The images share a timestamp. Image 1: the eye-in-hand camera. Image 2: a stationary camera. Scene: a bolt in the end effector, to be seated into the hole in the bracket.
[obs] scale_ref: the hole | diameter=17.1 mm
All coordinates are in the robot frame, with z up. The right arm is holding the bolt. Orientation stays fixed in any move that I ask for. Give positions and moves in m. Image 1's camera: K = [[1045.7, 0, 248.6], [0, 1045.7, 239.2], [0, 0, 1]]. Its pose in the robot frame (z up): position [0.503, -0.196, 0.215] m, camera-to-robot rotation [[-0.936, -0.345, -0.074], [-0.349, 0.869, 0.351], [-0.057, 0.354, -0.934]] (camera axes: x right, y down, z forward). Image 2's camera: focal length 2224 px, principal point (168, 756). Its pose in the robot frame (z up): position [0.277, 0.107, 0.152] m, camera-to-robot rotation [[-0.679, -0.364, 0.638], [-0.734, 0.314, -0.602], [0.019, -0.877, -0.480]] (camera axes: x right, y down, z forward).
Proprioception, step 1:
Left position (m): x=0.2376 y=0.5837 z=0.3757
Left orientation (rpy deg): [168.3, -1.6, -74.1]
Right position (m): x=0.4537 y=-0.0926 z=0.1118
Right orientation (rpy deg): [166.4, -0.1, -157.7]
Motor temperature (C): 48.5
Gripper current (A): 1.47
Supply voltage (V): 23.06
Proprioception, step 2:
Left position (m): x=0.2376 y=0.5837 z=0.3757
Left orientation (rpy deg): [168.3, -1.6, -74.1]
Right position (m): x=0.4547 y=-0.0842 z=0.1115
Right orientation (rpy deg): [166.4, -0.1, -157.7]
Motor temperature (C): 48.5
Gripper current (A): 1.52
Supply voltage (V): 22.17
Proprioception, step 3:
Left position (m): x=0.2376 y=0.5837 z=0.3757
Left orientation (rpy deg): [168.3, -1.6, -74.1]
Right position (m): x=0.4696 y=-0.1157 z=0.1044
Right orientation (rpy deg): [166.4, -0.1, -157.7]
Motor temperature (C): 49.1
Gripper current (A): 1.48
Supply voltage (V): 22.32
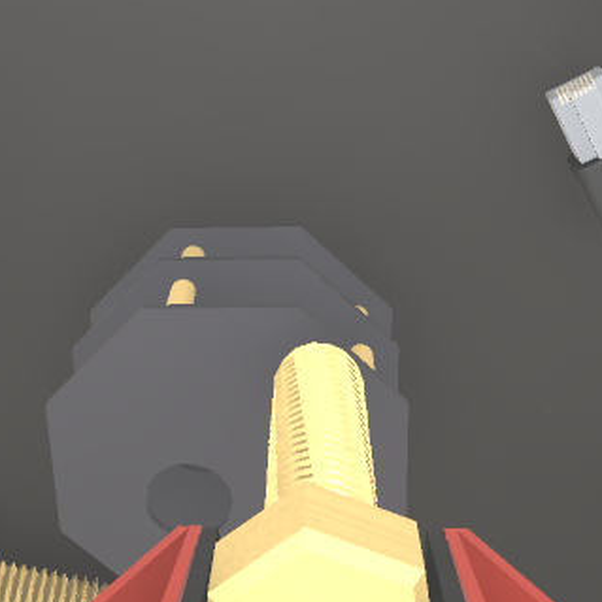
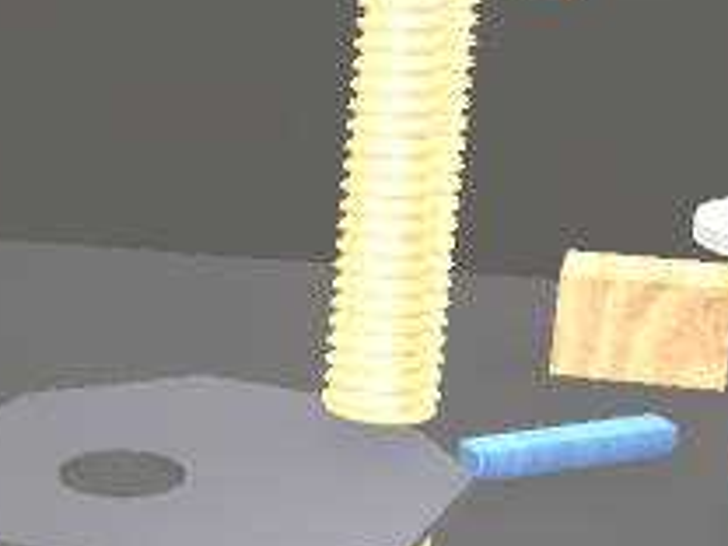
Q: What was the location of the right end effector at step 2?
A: x=0.4547 y=-0.0842 z=0.1115
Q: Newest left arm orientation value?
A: [168.3, -1.6, -74.1]
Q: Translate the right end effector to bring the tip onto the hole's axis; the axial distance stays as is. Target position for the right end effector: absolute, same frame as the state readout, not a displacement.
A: x=0.4823 y=-0.0799 z=0.1044
